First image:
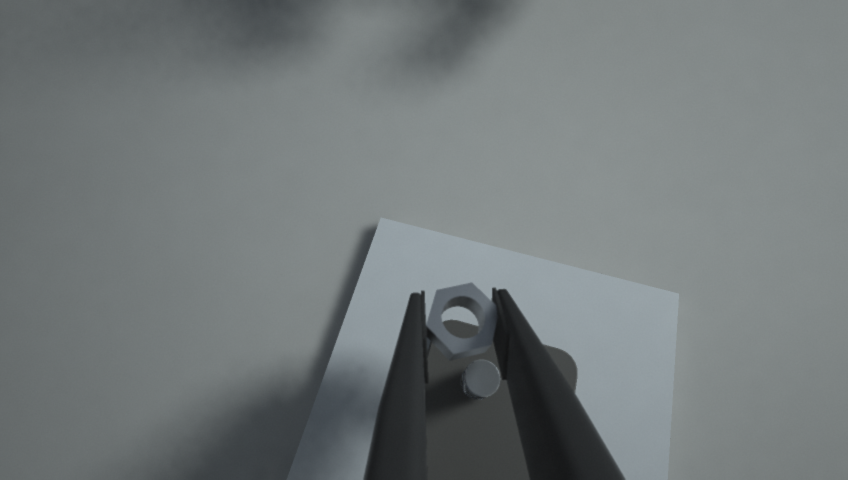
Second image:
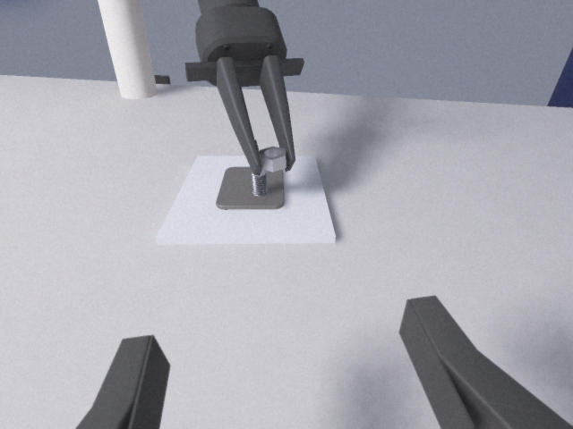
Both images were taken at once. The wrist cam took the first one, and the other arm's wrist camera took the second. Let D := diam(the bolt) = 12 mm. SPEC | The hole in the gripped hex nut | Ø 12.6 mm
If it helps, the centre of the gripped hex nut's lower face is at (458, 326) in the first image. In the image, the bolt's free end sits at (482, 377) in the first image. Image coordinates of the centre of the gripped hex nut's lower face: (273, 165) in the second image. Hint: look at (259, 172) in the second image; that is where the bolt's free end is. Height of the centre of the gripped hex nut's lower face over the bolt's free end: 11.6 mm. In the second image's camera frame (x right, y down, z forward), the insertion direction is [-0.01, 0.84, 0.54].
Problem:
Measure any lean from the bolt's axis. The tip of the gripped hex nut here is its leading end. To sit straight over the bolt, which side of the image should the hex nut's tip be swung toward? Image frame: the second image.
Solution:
Left
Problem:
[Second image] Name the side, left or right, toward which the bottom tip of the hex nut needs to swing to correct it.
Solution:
left
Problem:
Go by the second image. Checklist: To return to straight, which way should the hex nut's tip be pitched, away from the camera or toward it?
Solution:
The tip should be pitched 5° toward the camera.
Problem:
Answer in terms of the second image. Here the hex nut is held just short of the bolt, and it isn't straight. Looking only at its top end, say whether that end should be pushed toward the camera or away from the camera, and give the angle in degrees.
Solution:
Away from the camera, 5°
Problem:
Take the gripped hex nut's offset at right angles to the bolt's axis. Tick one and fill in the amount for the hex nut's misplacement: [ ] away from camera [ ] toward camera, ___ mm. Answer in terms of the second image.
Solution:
Toward camera, 11.9 mm
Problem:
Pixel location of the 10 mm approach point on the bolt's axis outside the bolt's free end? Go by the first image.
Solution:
(486, 374)
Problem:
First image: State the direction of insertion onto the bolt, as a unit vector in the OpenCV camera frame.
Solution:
[0.01, 0.39, 0.92]
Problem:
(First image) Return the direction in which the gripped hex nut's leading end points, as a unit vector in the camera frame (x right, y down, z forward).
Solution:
[-0.06, 0.45, 0.89]
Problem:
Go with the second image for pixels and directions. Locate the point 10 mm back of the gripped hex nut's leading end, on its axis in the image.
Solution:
(272, 153)
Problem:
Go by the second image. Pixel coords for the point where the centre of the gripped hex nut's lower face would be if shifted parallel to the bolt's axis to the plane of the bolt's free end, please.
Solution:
(273, 178)
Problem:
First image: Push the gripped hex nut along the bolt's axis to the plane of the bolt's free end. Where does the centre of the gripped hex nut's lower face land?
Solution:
(456, 333)
